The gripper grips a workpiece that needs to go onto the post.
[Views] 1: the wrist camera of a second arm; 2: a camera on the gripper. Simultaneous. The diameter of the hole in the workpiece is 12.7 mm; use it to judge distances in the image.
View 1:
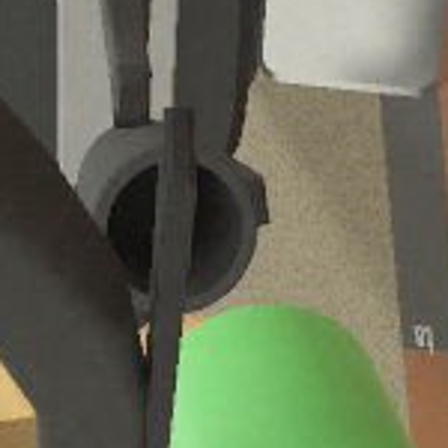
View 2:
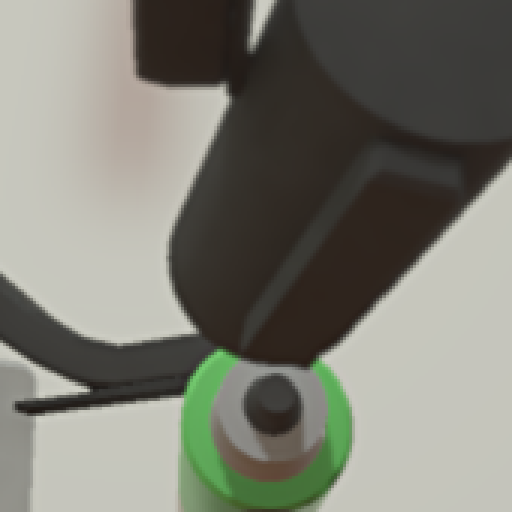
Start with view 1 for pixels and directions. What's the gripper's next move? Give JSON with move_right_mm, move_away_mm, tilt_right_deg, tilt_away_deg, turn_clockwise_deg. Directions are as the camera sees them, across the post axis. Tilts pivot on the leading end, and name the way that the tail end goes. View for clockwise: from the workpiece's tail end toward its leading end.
{"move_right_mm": 3.4, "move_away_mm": 3.2, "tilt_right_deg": 5, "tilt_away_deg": -9, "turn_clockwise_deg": 0}
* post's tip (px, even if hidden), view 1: (243, 347)
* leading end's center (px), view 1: (174, 231)
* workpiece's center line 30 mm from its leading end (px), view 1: (147, 194)
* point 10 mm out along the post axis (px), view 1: (230, 302)
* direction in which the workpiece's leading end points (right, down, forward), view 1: [0.04, 0.36, -0.93]
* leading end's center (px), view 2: (268, 266)
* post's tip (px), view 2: (276, 392)
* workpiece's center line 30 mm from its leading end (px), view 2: (393, 77)
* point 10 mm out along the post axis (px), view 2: (285, 363)
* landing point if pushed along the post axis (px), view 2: (251, 346)
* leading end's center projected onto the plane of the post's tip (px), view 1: (191, 321)
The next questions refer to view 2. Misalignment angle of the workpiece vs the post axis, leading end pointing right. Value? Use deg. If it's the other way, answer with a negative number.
-10
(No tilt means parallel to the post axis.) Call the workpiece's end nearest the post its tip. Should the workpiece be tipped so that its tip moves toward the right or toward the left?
Its tip should move toward the right.
